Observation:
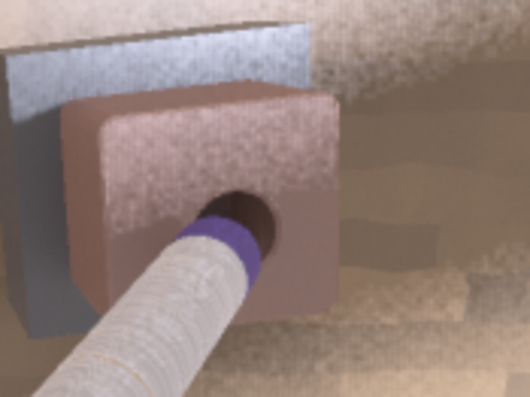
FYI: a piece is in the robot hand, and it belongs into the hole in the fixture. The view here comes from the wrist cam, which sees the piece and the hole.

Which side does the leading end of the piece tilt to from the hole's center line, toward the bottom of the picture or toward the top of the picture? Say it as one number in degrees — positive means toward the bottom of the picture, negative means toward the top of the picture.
-8

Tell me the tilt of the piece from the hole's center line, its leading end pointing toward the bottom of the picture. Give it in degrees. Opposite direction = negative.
-8

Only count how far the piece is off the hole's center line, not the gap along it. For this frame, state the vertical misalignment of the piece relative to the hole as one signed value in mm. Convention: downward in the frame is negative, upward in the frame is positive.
-2.1 mm

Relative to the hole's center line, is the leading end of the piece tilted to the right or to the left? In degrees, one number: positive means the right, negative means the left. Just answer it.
33

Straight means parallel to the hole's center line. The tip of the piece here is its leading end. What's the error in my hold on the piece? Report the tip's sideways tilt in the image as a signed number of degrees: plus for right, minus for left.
33°

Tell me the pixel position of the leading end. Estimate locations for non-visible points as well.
[217, 256]

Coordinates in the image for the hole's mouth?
[235, 234]

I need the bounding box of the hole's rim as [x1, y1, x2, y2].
[193, 191, 277, 276]

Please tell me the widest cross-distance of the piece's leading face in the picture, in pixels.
79

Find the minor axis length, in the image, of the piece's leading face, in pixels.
70

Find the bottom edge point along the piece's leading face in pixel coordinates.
[216, 292]

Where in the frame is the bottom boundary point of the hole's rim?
[232, 276]

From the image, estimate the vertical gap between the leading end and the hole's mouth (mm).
10.2

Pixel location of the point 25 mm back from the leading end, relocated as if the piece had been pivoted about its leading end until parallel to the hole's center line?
[268, 291]

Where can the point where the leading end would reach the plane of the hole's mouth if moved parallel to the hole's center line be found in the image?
[200, 245]
